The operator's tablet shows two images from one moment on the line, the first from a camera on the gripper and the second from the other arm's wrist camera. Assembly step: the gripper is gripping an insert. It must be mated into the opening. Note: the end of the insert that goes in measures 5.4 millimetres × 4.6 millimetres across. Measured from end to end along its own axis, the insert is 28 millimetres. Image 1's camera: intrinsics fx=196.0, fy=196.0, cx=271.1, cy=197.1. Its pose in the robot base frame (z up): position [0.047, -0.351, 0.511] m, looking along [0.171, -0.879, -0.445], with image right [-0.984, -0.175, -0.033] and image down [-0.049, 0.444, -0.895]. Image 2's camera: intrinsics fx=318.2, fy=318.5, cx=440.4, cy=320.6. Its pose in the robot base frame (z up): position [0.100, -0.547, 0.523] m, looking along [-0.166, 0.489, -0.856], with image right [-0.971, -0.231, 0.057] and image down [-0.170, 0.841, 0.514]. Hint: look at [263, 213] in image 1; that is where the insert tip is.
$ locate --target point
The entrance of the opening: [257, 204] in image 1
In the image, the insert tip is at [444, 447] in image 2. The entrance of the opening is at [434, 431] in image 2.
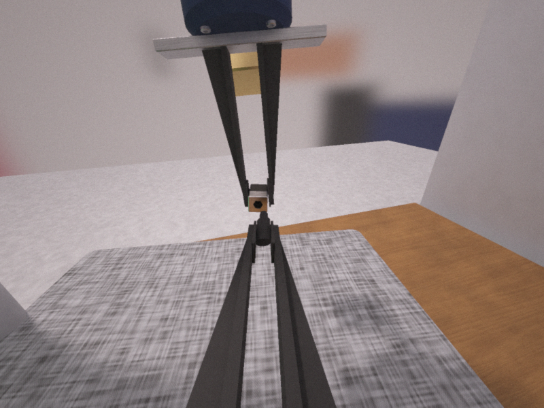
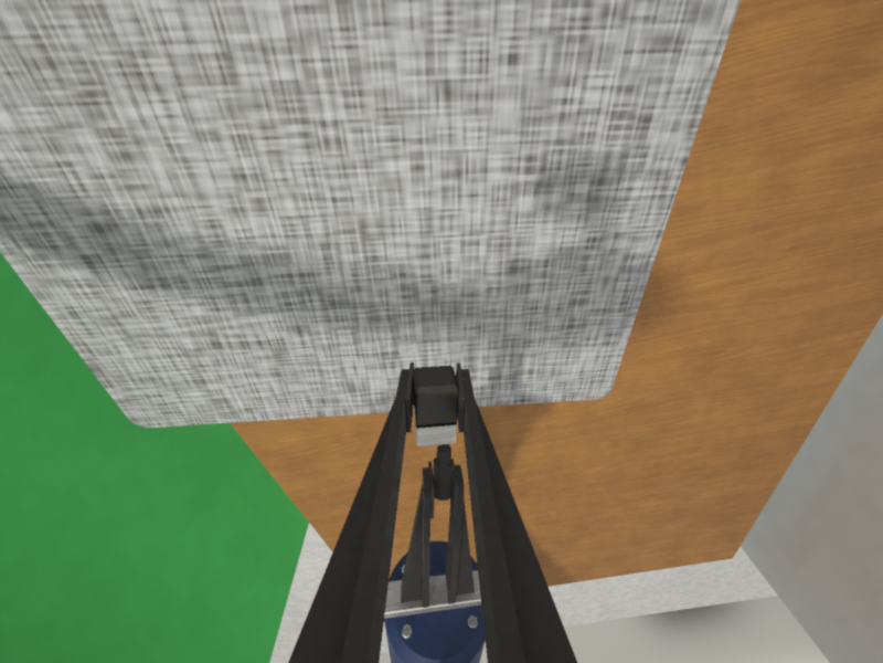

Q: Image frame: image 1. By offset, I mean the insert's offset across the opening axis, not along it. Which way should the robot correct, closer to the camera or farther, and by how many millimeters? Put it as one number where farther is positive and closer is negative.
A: -1.1 mm
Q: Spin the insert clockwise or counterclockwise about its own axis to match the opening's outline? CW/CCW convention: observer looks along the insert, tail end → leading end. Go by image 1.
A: Clockwise
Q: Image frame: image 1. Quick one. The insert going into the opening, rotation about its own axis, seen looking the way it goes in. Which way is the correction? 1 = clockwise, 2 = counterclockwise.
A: 1
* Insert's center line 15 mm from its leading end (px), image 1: [263, 227]
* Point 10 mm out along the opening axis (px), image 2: [433, 450]
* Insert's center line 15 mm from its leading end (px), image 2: [443, 473]
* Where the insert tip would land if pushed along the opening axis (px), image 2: [445, 427]
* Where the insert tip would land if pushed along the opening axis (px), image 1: [263, 206]
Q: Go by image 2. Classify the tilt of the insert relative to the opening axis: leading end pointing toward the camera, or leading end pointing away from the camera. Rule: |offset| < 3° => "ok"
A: ok
